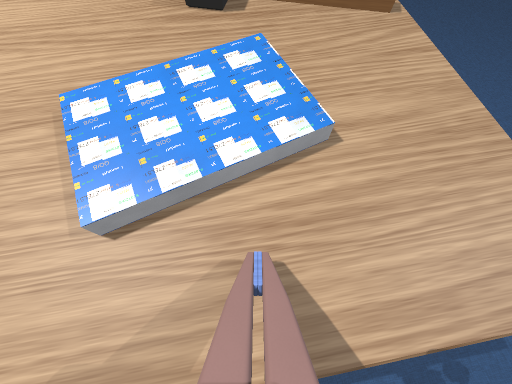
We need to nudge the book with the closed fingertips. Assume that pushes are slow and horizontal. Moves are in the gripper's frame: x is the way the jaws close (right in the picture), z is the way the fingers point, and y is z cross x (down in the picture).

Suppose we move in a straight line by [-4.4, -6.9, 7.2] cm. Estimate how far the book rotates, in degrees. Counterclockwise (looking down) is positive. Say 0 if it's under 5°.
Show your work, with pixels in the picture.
The push goes from [257, 256] to [206, 138].
In the picture, it goes mostly up.
The center of mass is at [194, 117]. Projected to the push's height, it's at [192, 112].
The push's line passes through the center of mass.
Pushing up, through the center of mass, slides it with almost no turn.
Answer: 0

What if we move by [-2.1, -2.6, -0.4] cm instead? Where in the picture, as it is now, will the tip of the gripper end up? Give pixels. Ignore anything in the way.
[224, 224]

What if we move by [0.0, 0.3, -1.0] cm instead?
[257, 270]
